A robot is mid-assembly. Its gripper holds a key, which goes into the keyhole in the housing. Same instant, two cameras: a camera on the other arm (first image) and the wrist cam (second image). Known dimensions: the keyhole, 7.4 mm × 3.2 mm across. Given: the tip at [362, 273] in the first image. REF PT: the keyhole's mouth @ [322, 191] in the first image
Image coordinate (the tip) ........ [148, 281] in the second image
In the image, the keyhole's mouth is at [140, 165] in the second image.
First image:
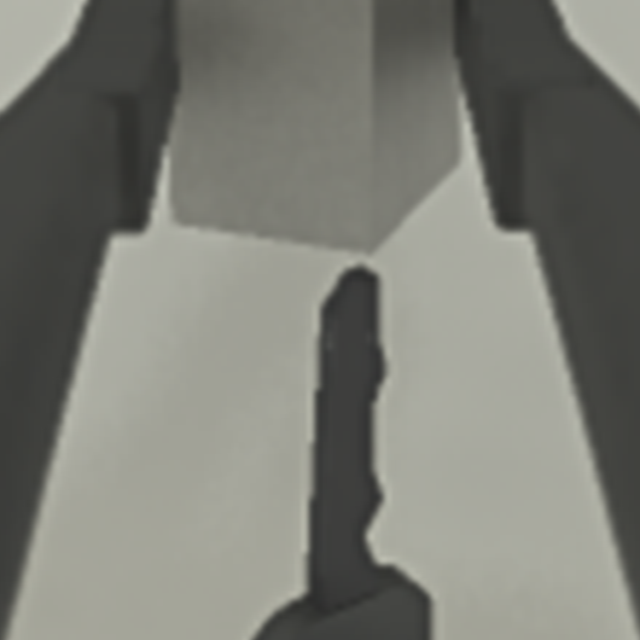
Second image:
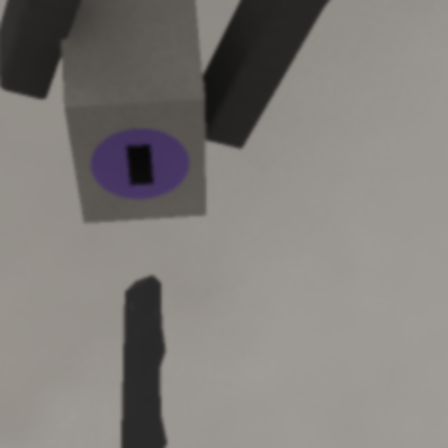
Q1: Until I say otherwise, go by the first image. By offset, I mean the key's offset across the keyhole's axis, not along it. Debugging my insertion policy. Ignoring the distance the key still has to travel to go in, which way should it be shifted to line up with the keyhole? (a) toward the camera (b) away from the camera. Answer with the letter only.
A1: a
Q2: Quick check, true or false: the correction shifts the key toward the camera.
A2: True
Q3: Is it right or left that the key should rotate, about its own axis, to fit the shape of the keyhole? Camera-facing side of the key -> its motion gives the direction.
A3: right
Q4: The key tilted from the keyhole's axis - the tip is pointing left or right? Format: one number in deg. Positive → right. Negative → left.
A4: 3
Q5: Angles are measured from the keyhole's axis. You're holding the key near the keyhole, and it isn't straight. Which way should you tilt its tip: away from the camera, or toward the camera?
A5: away
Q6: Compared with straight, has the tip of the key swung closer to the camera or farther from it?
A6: closer
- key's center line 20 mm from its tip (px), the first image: [350, 472]
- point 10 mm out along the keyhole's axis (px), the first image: [323, 303]
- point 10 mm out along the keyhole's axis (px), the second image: [144, 229]
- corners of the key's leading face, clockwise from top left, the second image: [135, 280], [152, 274], [161, 282], [144, 288]
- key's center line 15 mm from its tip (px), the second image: [146, 381]
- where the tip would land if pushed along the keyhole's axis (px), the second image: [143, 213]
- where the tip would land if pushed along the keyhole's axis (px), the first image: [362, 153]
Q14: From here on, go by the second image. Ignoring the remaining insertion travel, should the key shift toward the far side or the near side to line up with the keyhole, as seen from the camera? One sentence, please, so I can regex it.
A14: It should shift toward the near side.
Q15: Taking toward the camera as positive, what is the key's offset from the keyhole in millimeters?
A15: -9 mm
